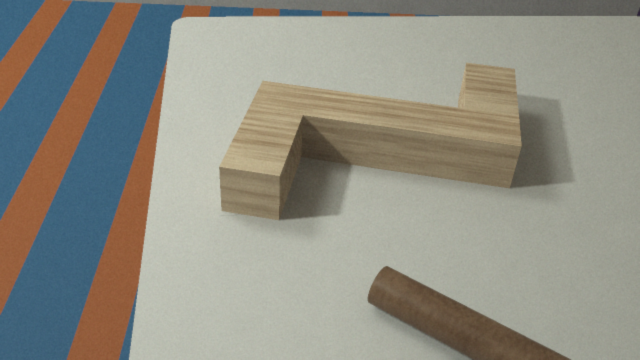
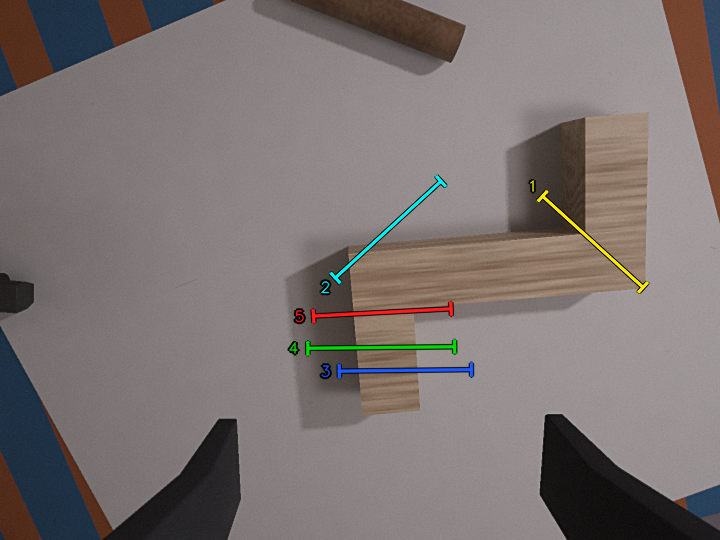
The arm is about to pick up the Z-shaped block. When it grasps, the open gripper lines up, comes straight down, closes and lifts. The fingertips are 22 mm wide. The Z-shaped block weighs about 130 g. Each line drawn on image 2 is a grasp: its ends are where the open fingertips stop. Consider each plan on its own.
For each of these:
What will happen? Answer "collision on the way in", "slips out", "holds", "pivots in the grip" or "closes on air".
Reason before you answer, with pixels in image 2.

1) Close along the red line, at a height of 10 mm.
Open fingertips: [313, 316] and [451, 308]
Way in: a finger hits the Z-shaped block at [466, 303].
Answer: collision on the way in

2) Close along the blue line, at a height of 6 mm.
Open fingertips: [339, 371] and [471, 369]
Way in: clear.
The fingers overlap it by 22 mm from their tips.
Width at the pads: 31 mm
Once gripped, the pads press on it about 5° from head-on.
Weight: about 130 g
Center of mass: [490, 266], 79 mm horizontally from the middle of where it's gripped
The pads can hold that.
Answer: holds

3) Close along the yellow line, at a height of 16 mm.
Open fingertips: [542, 196] and [643, 287]
Way in: clear.
The fingers overlap it by 12 mm from their tips.
Width at the pads: 54 mm
Once gripped, the pads press on it about 20° from head-on.
Weight: about 130 g
Center of mass: [490, 266], 55 mm horizontally from the middle of where it's gripped
The pads can hold that.
Answer: holds
